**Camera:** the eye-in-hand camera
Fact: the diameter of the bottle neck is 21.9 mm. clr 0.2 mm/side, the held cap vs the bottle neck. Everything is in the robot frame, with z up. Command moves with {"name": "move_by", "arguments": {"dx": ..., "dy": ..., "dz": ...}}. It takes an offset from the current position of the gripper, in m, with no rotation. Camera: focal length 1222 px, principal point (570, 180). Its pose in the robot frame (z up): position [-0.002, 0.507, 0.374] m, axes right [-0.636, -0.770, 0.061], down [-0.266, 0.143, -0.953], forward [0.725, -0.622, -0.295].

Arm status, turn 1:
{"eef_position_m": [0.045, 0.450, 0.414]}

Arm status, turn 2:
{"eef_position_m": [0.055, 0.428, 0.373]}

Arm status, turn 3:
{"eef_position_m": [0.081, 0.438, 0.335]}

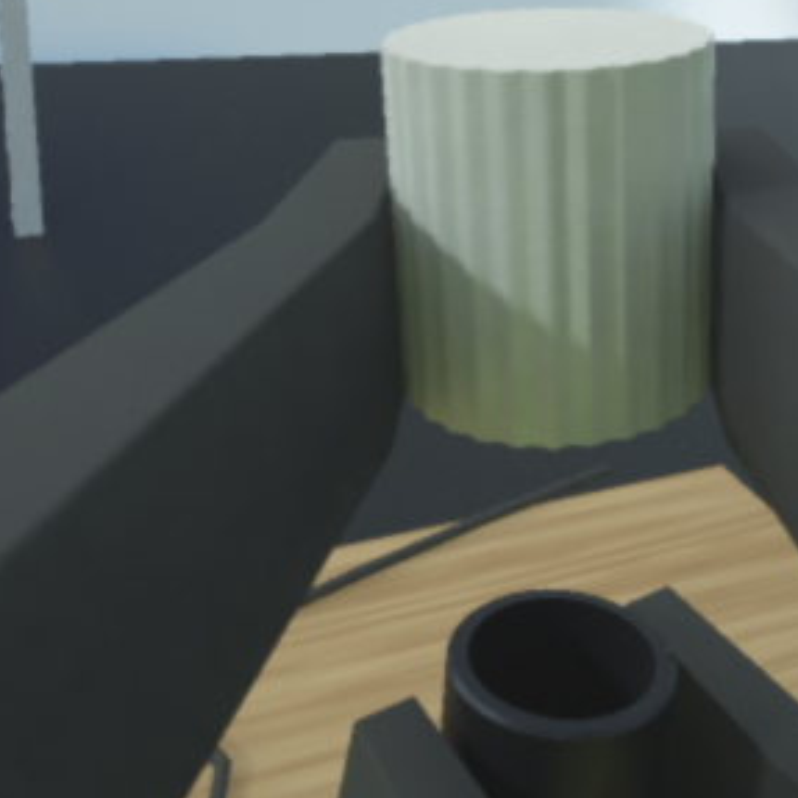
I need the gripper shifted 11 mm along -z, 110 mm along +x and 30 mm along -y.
{"name": "move_by", "arguments": {"dx": 0.110, "dy": -0.030, "dz": -0.011}}
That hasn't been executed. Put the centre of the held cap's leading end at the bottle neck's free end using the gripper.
{"name": "move_by", "arguments": {"dx": -0.001, "dy": -0.002, "dz": -0.030}}
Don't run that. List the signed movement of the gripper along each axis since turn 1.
[0.036, -0.012, -0.079]
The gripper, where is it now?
[0.081, 0.438, 0.335]
